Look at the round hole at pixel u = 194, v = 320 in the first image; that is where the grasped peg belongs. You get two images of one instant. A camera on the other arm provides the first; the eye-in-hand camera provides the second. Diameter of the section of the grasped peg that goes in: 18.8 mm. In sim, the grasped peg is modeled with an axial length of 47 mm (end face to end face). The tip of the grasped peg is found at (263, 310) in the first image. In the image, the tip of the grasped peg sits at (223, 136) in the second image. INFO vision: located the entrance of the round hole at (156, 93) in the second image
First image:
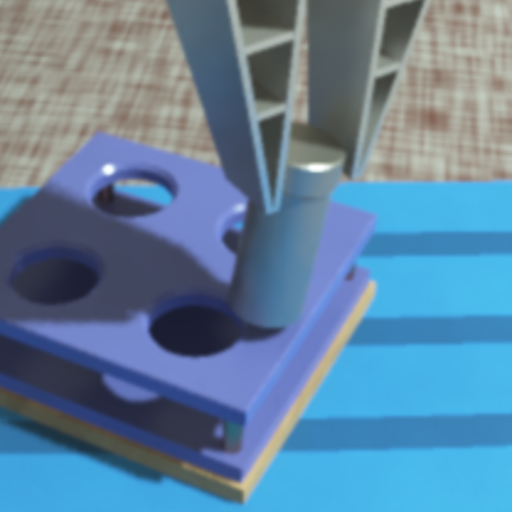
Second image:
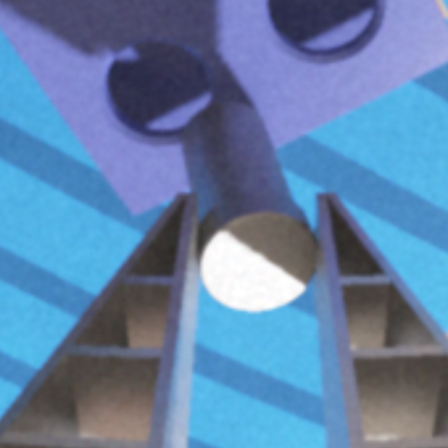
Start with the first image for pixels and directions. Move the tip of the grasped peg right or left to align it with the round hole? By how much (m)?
left, 0.0168 m
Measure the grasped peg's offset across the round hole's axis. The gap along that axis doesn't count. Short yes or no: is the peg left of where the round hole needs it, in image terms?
No
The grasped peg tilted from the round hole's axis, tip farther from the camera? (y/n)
no
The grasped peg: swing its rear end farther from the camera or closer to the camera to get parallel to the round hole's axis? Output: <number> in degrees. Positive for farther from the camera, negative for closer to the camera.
-5.5
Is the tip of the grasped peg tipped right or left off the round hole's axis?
left
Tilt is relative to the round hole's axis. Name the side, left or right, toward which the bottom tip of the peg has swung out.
left
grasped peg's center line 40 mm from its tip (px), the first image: (295, 170)
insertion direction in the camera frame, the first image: [0.08, 0.78, 0.62]
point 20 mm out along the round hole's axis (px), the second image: (146, 137)
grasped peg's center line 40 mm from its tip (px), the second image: (253, 241)
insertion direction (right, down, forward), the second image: [0.00, -0.35, 0.94]
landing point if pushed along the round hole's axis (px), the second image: (223, 129)
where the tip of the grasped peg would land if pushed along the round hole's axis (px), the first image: (263, 319)
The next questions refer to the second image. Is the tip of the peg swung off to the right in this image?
No.
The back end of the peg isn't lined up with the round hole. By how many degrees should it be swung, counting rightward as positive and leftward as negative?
-9.6°
